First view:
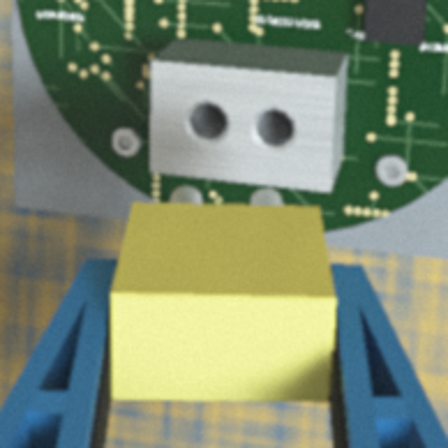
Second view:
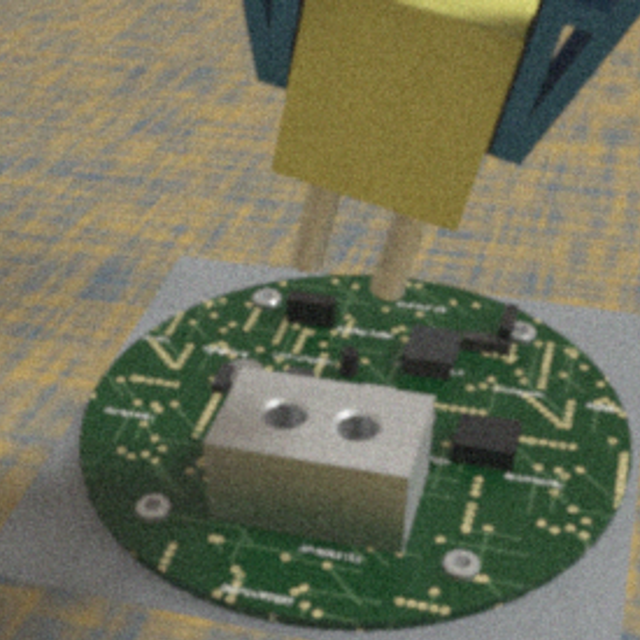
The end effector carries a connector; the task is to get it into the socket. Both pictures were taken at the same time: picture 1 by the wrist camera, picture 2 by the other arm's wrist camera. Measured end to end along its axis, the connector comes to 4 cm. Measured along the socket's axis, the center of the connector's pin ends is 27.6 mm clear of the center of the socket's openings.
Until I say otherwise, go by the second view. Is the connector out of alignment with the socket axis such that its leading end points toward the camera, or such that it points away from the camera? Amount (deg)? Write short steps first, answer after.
If it were straight, the connector would be seen about 59° from end-on
It's seen about 57° from end-on
Its rear end leans 59 - 57 = 2° toward the camera, so its leading end points away from the camera
So: Away, 2°

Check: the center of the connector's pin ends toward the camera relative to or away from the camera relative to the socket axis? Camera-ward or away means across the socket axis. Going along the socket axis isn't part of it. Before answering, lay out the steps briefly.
The second view: leading end at (346,276), socket at (320,419)
The first view: leading end at (226,201), socket at (240,126)
Let g be the gap along the axis, d the offset away from the second view's camera, and s the offset to the right in the second view
s ≈ 3.5 mm
In the second view it looks 20.0 mm out along the axis: 0.79 g + 0.62 d - 0.01 s = 20.0
In the first view it looks 10.4 mm out along the axis: 0.39 g - 0.66 d - 0.64 s = 10.4
Solving: g = 27.6 mm, d = -2.8 mm
So: Toward

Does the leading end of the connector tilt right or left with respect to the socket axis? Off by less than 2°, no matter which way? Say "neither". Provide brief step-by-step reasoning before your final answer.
Leading end at (346,276)
30 mm back along its center line: (404,71)
If it were straight, that would be at (351,61)
The difference has a component of 53.1 px right
At about 8.23 px/mm, that's 53.1 / 8.23 = 6.5 mm
Its rear end leans asin(6.5 / 30) = 13° that way, so its leading end points left
So: Left

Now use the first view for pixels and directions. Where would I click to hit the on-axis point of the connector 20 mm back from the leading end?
(224,264)

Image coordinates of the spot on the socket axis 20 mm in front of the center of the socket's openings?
(212,168)

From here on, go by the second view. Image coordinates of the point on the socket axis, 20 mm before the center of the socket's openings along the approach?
(321,311)

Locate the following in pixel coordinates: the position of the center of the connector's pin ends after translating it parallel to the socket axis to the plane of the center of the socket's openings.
(342,430)

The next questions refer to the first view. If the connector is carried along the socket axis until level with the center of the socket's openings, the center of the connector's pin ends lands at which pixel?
(262,138)

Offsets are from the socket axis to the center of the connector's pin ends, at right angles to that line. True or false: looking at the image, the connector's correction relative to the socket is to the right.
False
